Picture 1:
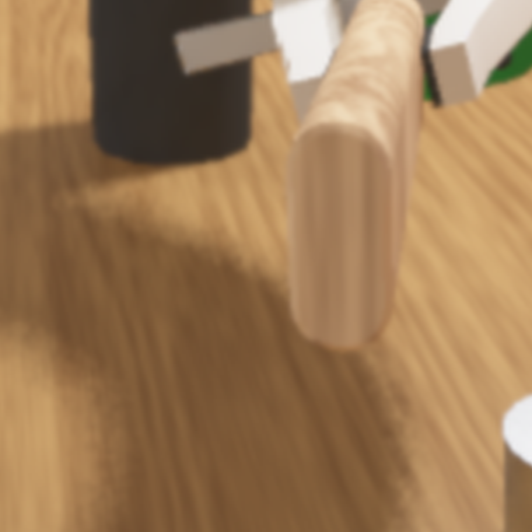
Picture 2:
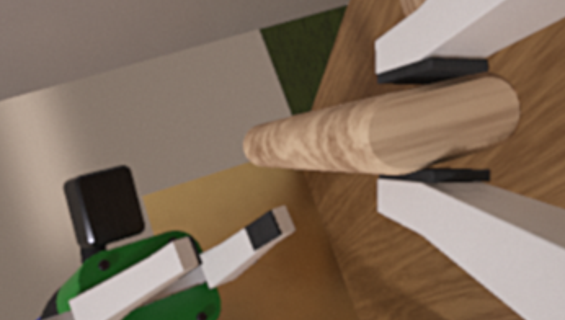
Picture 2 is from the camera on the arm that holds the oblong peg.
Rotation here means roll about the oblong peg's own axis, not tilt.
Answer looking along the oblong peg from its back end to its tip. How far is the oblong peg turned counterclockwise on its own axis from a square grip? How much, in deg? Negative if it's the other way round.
13.6

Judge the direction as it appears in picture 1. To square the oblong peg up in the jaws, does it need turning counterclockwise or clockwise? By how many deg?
Counterclockwise, 13.6 degrees

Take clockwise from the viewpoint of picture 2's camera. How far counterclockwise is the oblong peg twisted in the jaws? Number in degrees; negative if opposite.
13.6

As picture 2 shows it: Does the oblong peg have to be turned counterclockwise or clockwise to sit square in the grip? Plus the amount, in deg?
Clockwise, 13.6 degrees
